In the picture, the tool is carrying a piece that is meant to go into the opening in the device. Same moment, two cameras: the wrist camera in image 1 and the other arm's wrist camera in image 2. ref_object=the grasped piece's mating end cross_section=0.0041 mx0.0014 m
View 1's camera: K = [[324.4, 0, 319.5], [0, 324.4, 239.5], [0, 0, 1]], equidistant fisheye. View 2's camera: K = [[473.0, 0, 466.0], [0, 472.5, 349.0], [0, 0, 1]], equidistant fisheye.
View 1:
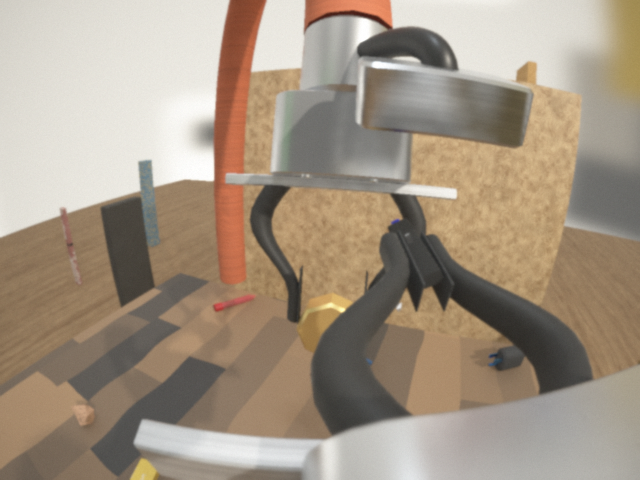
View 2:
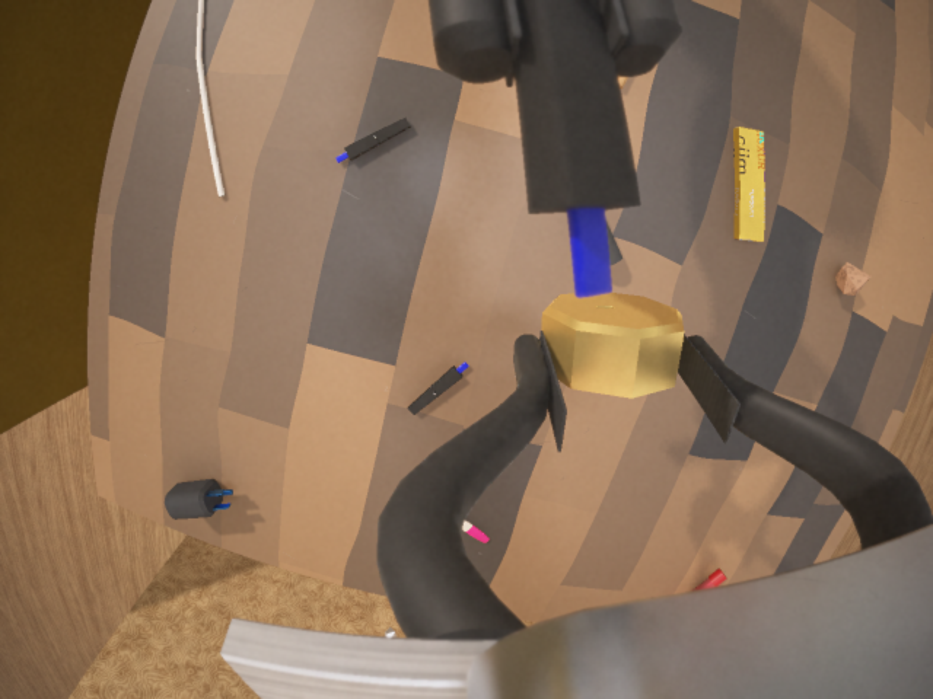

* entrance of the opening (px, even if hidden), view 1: (333, 334)
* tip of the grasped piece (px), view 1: (395, 221)
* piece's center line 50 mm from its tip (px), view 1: (431, 278)
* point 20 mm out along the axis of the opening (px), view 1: (331, 353)
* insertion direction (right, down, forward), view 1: [0.09, -0.24, 0.97]
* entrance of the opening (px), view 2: (605, 307)
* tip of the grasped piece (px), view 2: (594, 294)
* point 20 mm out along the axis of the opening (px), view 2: (611, 227)
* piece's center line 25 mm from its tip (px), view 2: (558, 30)
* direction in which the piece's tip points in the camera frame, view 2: [0.12, 0.97, 0.21]
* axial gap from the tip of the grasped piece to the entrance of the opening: 21 mm
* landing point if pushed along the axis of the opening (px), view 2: (572, 486)
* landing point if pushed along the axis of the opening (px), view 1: (389, 213)

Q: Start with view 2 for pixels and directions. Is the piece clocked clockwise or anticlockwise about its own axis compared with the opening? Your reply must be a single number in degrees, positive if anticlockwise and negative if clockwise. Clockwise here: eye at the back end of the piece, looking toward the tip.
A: +29

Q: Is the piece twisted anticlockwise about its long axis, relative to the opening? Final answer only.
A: yes

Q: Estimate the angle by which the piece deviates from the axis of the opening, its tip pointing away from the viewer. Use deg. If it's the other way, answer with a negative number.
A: -7

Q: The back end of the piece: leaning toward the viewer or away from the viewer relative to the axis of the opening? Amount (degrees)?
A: away, 7°

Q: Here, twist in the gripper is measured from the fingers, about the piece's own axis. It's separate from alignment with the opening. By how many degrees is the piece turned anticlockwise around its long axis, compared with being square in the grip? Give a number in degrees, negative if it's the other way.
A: +29

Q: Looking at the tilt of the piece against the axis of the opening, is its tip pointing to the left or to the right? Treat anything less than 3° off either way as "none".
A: right

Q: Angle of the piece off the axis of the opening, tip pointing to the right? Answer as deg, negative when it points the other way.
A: +9

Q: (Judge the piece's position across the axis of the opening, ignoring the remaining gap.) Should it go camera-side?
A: No.

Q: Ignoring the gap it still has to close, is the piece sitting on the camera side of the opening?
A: Yes

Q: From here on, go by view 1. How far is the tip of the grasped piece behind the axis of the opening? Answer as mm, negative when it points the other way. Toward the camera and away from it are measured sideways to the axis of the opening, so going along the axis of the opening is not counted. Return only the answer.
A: -66

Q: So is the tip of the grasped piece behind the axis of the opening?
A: no

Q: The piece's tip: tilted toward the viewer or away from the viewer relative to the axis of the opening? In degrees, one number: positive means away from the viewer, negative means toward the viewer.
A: -10

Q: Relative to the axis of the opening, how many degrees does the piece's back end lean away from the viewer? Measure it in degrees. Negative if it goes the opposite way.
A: +10

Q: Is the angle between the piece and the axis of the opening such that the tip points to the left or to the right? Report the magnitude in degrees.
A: left, 5°

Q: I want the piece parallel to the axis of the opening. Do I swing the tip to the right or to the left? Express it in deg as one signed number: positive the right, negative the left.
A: +5
